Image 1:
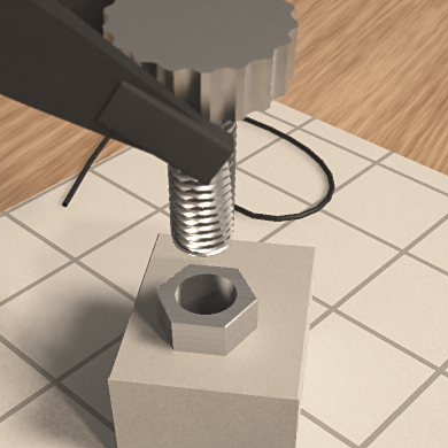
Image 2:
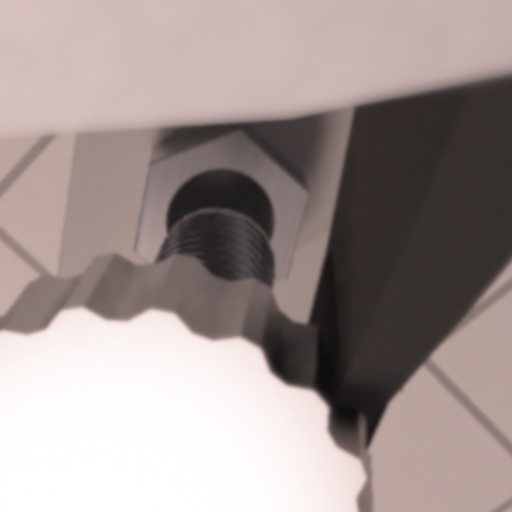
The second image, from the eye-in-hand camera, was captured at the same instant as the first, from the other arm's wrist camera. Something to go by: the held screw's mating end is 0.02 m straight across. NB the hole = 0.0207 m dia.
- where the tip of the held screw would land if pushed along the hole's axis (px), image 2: (216, 219)
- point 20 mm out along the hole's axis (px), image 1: (204, 246)

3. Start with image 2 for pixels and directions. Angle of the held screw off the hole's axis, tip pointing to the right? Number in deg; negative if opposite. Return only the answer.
7
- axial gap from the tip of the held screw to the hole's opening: 2.47 cm

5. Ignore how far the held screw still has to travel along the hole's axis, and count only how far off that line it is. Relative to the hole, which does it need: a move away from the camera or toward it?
away

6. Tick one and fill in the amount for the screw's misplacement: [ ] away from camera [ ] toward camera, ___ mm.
Toward camera, 0.8 mm
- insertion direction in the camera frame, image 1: [0.00, 0.74, 0.67]
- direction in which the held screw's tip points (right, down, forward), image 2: [0.18, -0.49, 0.85]
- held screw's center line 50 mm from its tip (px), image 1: (201, 103)
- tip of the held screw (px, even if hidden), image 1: (202, 236)

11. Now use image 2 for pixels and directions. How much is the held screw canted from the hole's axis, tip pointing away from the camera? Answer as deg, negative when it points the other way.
-1

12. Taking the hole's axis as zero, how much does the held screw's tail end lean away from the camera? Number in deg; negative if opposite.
1
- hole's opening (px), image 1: (206, 293)
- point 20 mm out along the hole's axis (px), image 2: (221, 258)
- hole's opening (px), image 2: (220, 223)
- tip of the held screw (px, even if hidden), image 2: (217, 263)
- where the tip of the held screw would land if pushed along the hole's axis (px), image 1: (204, 295)

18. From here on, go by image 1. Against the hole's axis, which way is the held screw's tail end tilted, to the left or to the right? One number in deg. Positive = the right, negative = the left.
1

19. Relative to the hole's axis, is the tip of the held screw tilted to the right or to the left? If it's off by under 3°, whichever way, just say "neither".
neither
